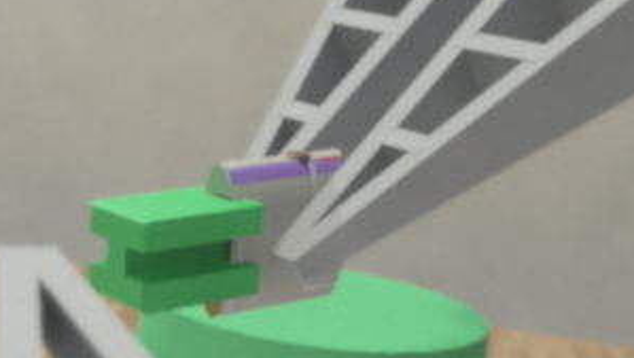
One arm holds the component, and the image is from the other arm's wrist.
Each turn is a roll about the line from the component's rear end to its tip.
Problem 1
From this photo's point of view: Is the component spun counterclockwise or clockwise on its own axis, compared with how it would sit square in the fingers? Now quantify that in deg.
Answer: Counterclockwise, 2°
